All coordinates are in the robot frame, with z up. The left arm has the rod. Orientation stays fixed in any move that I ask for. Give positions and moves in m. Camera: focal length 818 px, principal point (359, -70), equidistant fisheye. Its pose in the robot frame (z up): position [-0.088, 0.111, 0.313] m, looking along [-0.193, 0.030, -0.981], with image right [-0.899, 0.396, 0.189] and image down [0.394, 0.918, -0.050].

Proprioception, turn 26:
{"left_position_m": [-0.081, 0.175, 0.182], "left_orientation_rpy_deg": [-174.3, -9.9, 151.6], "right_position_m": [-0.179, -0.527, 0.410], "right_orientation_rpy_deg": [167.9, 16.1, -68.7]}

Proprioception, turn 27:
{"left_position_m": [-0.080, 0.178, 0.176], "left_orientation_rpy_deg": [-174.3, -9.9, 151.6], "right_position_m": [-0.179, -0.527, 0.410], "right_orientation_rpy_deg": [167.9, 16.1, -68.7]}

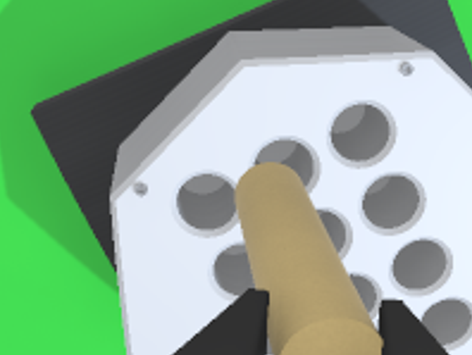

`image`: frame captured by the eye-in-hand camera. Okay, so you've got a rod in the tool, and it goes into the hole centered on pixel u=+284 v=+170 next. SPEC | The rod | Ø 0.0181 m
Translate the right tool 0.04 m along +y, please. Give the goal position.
[-0.179, -0.487, 0.410]
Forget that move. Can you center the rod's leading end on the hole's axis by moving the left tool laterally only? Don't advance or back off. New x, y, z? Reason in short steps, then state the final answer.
Now at [-0.080, 0.178, 0.176]
Move by [-0.006, 0.011, -0.001]
x: -0.080 - 0.006 = -0.086
y: 0.178 + 0.011 = 0.189
z: 0.176 - 0.001 = 0.175
Answer: [-0.086, 0.189, 0.175]
